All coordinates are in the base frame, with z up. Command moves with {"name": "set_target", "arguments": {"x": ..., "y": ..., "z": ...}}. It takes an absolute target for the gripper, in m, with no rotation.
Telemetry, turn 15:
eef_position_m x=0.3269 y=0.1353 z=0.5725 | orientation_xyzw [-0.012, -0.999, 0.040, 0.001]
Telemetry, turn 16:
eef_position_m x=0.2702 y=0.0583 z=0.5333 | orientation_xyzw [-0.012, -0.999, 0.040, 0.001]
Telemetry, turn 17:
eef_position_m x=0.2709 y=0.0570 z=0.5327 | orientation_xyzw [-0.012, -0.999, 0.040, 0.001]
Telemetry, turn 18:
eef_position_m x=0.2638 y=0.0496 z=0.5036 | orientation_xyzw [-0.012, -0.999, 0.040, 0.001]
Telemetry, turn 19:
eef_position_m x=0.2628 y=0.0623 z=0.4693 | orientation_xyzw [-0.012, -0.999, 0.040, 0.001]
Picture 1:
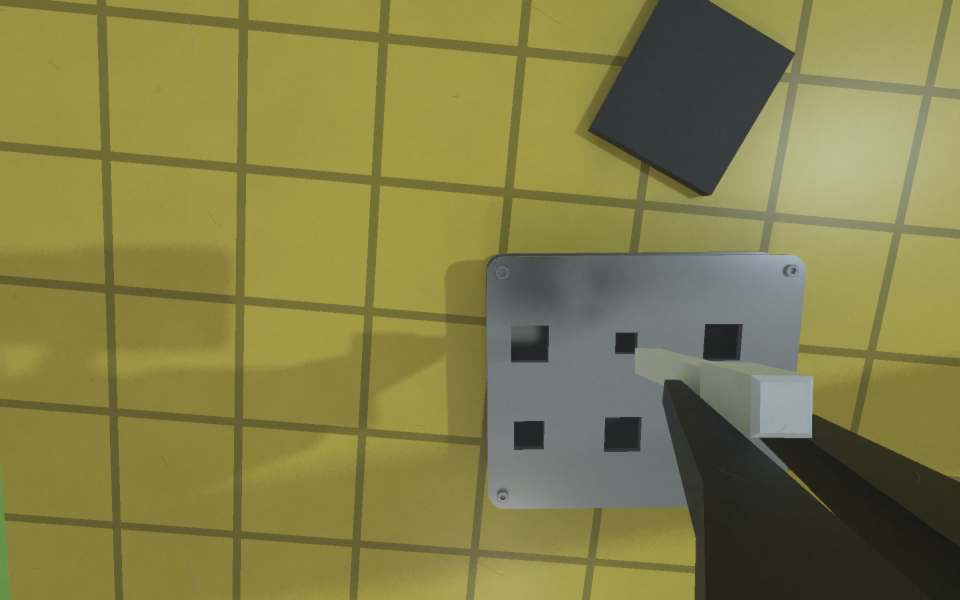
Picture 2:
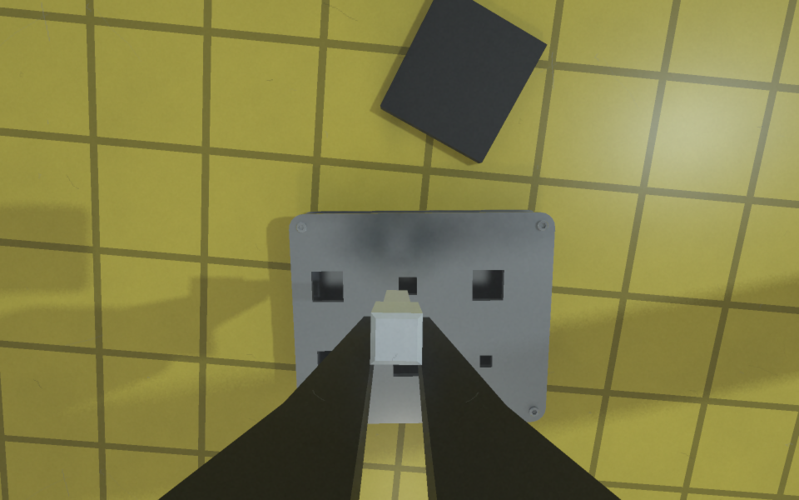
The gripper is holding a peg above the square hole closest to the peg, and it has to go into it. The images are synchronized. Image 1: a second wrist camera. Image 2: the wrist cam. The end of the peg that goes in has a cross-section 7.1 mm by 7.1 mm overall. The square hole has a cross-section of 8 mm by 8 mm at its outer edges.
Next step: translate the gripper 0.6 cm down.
{"name": "set_target", "arguments": {"x": 0.2628, "y": 0.0623, "z": 0.4633}}
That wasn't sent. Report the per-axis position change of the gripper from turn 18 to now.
x=-0.0010 y=0.0127 z=-0.0343
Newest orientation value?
[-0.012, -0.999, 0.040, 0.001]
